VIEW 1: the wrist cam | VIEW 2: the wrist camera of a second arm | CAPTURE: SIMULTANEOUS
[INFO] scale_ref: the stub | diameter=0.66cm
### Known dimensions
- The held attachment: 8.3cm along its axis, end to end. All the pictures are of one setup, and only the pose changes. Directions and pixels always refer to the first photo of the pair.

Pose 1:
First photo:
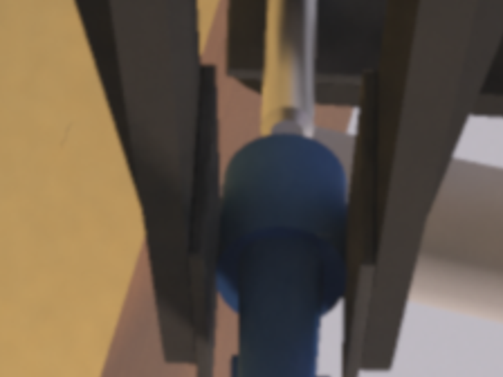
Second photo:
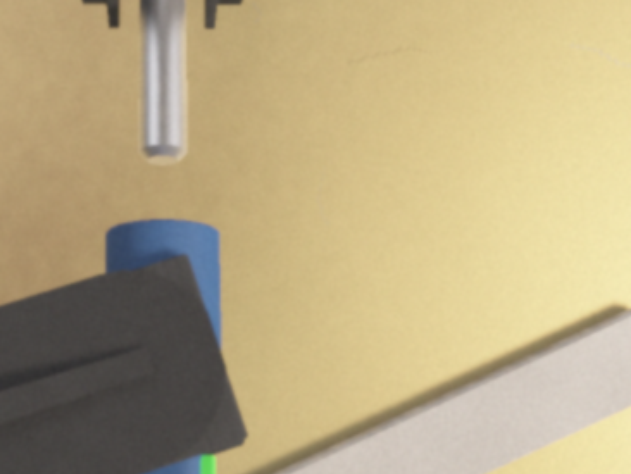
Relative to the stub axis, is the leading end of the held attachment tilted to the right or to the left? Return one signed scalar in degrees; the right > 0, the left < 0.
0.0
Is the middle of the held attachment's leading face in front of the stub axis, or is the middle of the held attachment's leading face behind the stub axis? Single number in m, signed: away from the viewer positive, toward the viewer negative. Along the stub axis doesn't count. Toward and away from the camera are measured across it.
0.0000
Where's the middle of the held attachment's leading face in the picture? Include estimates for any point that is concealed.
[284, 183]
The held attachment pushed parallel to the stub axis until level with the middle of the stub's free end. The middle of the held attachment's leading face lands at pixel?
[286, 134]

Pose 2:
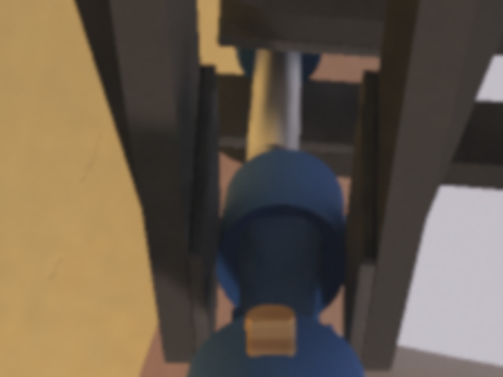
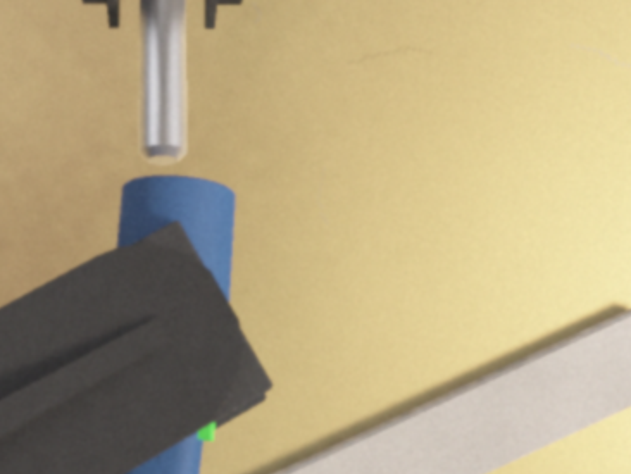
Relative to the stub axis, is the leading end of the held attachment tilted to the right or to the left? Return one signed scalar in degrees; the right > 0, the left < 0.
0.2
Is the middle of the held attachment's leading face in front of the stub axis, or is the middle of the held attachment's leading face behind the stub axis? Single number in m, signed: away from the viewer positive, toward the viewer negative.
0.0022
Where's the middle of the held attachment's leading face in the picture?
[284, 206]
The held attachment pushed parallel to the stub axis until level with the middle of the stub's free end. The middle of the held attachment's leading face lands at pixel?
[284, 188]

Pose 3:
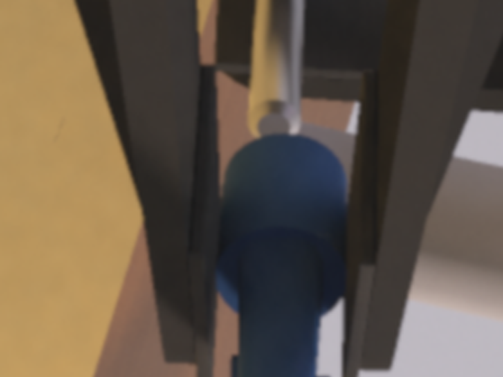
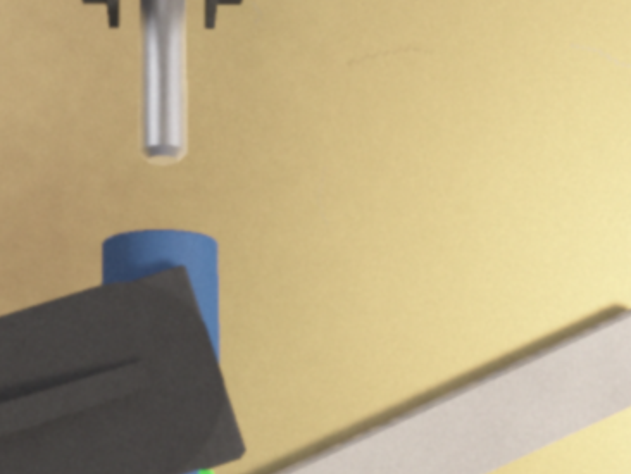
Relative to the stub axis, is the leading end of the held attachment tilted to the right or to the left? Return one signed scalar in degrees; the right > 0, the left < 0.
0.0
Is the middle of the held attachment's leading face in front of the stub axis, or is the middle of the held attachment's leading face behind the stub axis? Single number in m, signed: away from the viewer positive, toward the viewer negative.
-0.0003
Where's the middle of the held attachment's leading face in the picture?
[284, 183]
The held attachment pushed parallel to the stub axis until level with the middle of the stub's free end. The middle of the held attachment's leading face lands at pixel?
[287, 126]

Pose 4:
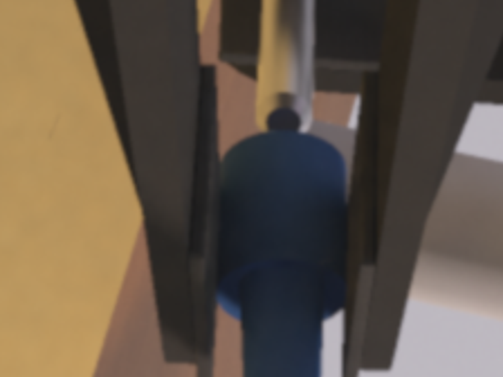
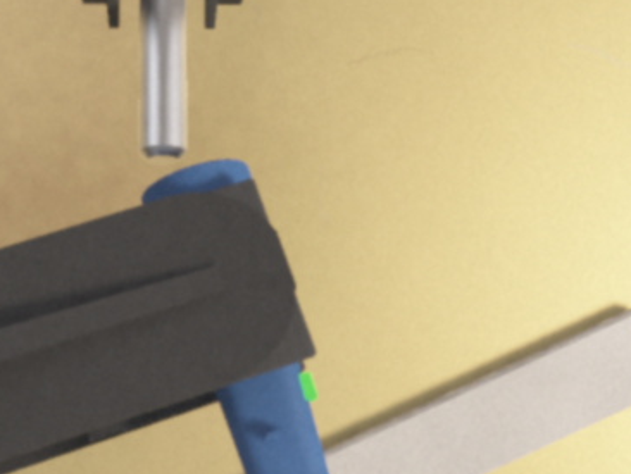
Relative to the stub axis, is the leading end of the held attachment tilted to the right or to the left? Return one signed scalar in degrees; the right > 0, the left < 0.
-1.9
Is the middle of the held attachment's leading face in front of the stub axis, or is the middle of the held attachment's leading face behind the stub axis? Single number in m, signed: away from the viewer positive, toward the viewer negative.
0.0042
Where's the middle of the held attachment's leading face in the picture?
[282, 168]
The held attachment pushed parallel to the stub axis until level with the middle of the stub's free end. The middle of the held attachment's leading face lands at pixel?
[283, 152]
